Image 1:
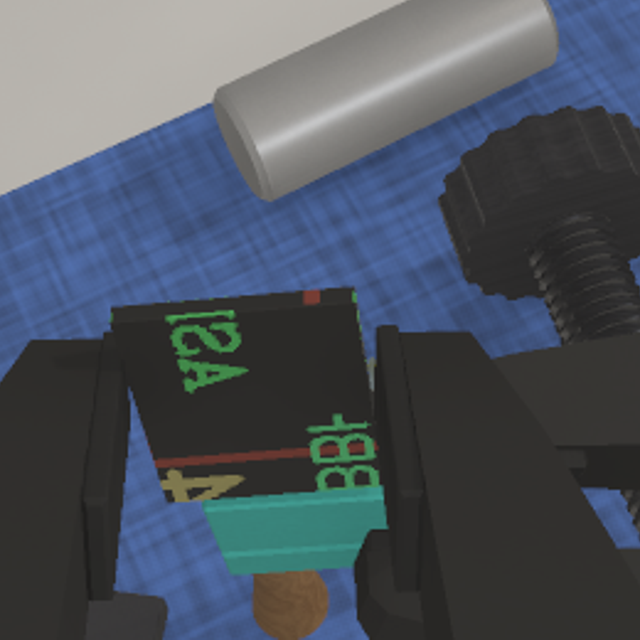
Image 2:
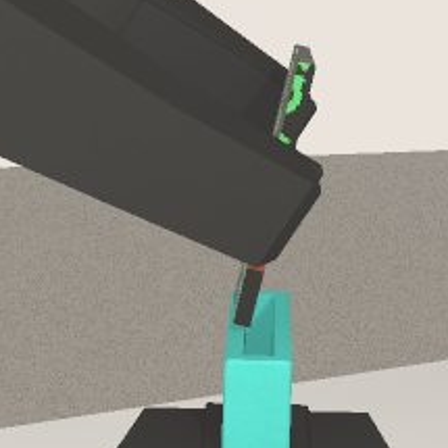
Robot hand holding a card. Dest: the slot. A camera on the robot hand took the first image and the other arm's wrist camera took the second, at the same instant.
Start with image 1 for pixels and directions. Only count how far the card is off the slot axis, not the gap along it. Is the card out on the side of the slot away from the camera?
No

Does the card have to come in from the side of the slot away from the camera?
No

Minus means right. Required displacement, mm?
-6.8 mm

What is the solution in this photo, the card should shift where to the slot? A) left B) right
B

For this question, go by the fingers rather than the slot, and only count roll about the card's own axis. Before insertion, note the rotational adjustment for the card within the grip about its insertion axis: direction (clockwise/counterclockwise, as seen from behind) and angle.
Counterclockwise, 2°

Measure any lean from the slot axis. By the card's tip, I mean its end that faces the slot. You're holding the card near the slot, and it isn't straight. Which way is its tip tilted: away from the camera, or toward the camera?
toward
